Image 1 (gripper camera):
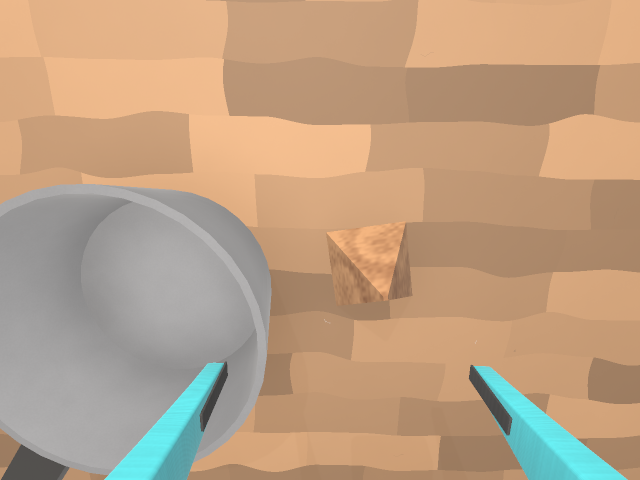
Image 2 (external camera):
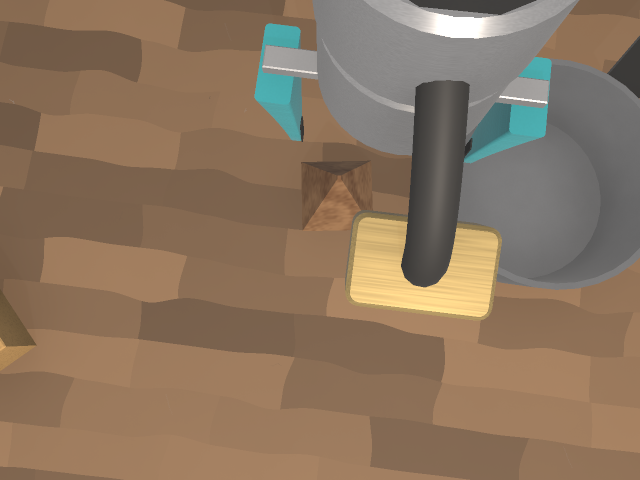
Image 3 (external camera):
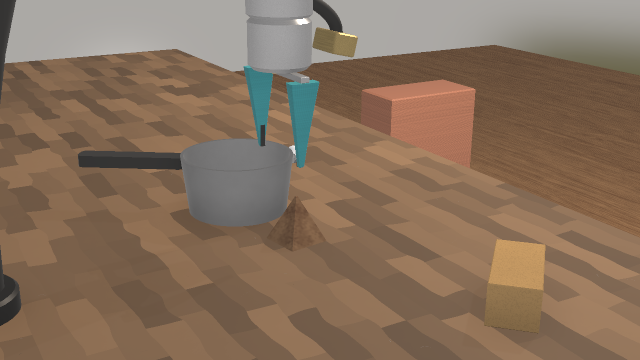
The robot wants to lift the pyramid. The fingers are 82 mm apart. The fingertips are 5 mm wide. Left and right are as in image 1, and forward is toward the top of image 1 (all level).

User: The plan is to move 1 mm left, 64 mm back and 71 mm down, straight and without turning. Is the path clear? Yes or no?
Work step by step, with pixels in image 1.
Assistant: Path of the gripper's tip: (348, 370) to (334, 392)
Height above the table: 91 mm to 21 mm
After 43 mm, a finger hits the pan at (249, 387).
Answer: No

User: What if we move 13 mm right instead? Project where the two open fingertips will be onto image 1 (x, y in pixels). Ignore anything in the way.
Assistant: (266, 368) and (508, 371)

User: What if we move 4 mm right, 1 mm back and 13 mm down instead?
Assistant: (248, 349) and (465, 352)
